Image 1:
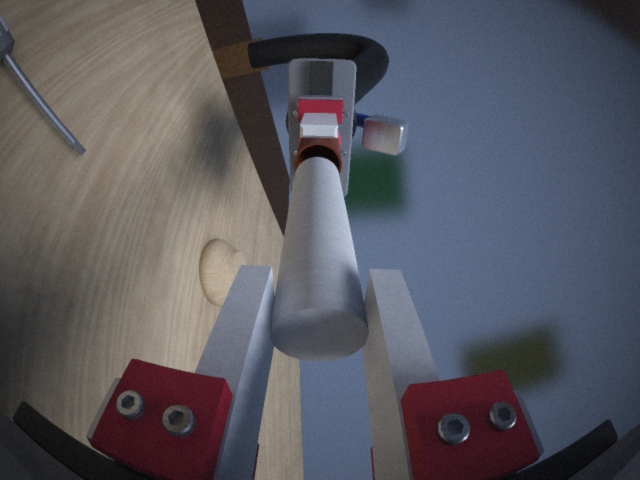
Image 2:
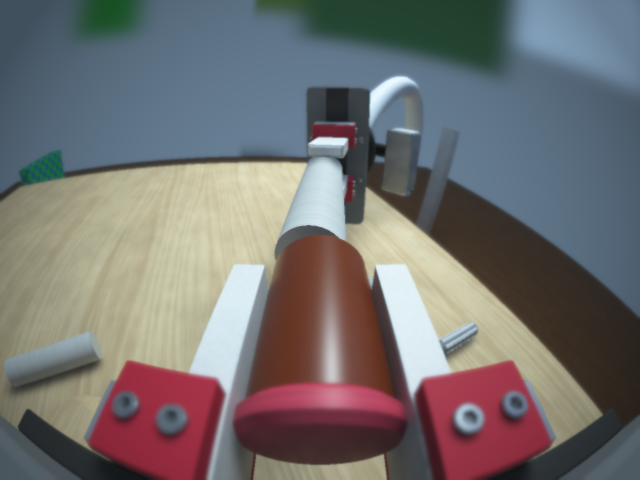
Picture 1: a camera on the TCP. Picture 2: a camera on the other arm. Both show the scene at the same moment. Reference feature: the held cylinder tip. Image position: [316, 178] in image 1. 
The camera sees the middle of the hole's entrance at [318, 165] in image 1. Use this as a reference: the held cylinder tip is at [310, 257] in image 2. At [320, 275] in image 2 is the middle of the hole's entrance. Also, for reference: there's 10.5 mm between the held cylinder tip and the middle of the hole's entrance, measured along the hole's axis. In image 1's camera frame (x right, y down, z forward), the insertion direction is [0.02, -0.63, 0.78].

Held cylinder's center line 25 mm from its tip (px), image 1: [317, 198]
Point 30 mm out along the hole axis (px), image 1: [316, 189]
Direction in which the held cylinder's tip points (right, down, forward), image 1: [-0.02, -0.58, 0.81]
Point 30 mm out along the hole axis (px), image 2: [320, 230]
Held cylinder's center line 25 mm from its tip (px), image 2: [315, 222]
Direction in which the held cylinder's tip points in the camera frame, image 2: [-0.06, 0.52, -0.85]
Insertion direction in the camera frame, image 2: [0.00, 0.49, -0.87]
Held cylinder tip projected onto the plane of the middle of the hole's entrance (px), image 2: [309, 276]
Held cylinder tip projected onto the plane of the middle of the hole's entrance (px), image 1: [317, 170]

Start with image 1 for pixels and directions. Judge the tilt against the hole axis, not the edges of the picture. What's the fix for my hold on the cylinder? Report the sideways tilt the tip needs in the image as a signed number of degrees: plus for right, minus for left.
2°

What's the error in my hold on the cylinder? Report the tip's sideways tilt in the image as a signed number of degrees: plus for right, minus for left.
-2°

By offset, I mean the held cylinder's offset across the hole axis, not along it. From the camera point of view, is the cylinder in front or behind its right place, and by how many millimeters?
Behind, 3 mm

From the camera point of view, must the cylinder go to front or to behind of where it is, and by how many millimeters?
To front, 3 mm

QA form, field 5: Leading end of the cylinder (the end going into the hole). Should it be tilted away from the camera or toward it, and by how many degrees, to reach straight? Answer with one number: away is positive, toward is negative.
-3°

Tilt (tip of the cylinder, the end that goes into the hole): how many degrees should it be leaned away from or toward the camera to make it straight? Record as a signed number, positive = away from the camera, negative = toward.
-3°
